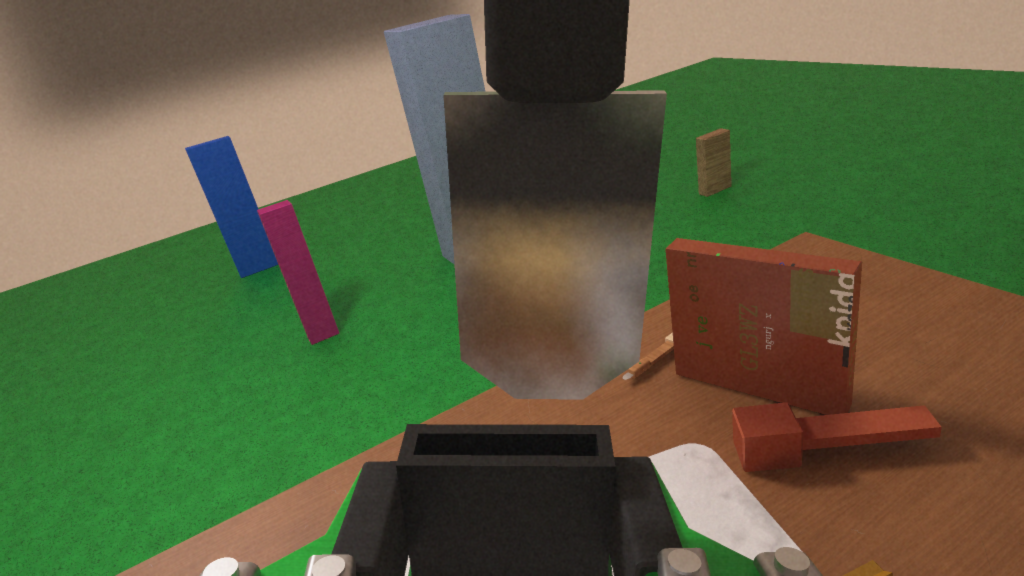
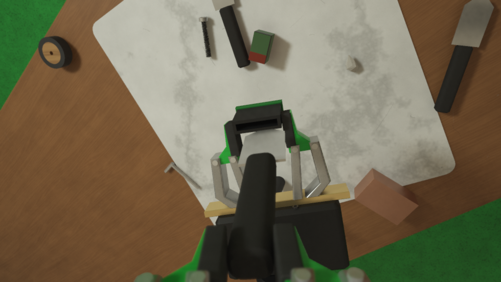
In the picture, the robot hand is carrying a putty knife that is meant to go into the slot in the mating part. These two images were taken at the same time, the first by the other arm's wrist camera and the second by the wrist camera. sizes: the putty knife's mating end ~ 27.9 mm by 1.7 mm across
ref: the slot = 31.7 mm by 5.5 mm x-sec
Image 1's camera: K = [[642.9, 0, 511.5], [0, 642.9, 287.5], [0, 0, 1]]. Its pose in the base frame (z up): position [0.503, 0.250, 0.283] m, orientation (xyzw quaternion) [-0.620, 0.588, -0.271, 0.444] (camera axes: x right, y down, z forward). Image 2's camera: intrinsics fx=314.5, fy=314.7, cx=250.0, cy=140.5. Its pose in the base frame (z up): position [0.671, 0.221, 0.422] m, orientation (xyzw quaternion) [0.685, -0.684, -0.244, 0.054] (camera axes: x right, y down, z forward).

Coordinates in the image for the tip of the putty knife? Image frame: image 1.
(548, 397)

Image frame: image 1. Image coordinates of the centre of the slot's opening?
(506, 444)

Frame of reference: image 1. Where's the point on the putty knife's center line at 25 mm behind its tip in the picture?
(551, 261)

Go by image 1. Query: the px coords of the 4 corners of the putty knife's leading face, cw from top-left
(515, 395), (582, 396), (582, 399), (514, 398)

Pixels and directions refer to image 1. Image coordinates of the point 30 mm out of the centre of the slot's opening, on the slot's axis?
(500, 293)

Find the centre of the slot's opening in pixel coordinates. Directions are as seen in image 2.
(256, 124)

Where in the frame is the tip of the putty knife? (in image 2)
(265, 130)

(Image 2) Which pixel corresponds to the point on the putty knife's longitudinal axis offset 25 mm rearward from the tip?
(263, 145)

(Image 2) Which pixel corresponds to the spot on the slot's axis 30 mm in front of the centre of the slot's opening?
(252, 140)

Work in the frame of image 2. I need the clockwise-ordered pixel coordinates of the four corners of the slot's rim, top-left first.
(235, 124), (276, 118), (277, 125), (236, 131)

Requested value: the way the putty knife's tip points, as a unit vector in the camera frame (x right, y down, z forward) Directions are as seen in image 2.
[0.09, -0.41, 0.91]

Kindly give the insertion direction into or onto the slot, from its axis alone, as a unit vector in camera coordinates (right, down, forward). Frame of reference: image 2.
[0.10, -0.39, 0.91]

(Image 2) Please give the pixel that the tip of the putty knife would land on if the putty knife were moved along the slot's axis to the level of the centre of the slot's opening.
(266, 125)

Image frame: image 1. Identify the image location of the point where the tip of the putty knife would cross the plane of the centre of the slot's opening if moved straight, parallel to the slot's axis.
(548, 449)

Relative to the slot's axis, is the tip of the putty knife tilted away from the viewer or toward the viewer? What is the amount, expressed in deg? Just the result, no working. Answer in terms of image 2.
Toward, 1°

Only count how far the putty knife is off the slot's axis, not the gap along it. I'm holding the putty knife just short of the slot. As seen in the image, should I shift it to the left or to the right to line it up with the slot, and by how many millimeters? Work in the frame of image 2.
To the left, 7.3 mm

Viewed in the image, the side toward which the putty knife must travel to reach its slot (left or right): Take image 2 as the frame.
Left

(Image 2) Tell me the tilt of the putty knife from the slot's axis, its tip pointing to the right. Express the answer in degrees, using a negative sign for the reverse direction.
-1

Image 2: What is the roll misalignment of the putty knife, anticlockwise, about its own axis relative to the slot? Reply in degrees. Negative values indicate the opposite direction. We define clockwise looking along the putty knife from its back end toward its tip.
0

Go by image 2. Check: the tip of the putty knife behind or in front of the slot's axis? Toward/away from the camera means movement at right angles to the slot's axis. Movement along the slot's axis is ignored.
In front

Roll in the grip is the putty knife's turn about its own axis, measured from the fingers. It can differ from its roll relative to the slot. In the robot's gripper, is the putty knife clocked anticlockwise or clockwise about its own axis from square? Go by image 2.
Anticlockwise
